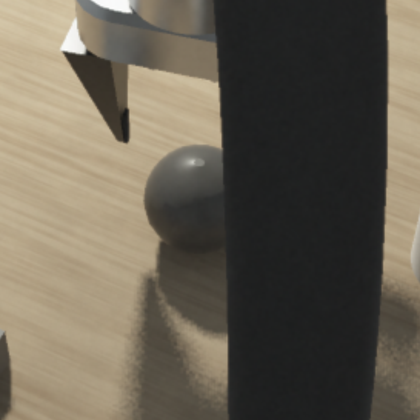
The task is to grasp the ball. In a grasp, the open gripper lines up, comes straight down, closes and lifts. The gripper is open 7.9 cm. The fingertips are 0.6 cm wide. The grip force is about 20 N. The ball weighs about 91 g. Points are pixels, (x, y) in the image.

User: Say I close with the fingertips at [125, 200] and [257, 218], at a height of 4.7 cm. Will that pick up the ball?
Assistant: No
